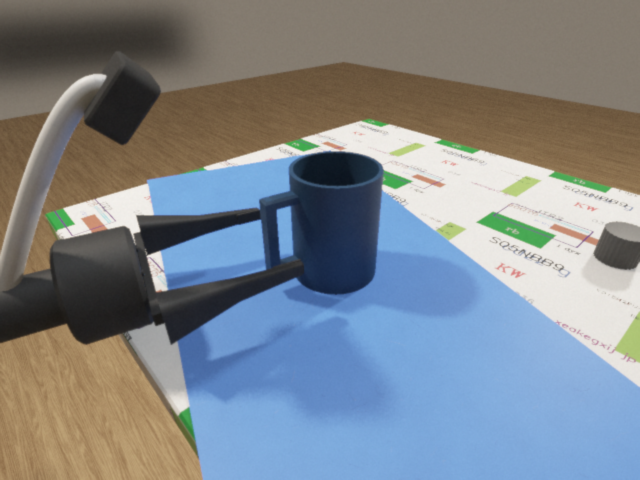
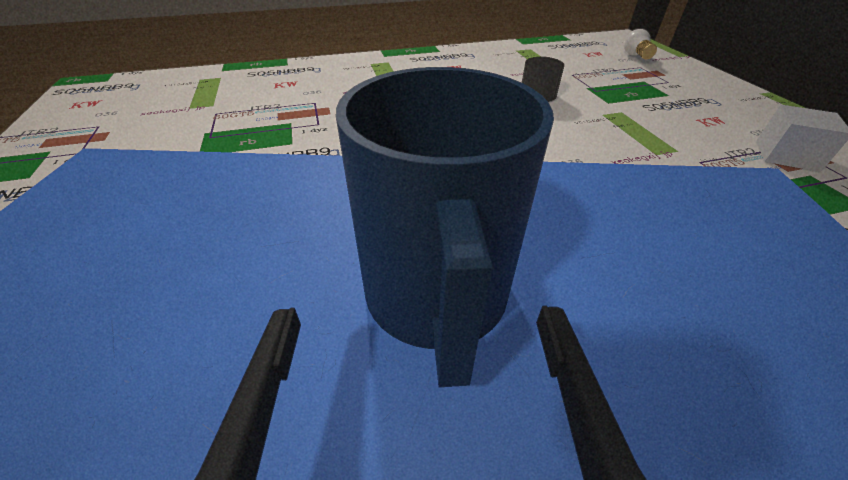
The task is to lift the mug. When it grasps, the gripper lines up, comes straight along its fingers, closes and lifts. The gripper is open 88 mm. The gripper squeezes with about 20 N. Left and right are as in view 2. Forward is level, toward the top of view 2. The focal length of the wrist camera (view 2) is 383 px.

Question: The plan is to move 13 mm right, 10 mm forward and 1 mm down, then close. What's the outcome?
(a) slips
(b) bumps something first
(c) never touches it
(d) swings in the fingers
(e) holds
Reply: e

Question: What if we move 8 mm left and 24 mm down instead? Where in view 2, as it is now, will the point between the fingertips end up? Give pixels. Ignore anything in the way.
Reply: (398, 348)

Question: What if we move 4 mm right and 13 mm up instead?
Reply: (431, 291)
